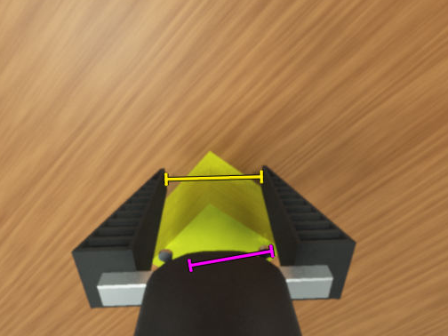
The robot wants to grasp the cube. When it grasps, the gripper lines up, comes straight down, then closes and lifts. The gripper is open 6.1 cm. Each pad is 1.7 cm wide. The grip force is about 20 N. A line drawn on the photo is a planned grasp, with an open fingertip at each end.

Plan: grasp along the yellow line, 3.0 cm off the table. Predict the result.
It slips out as the fingers close.
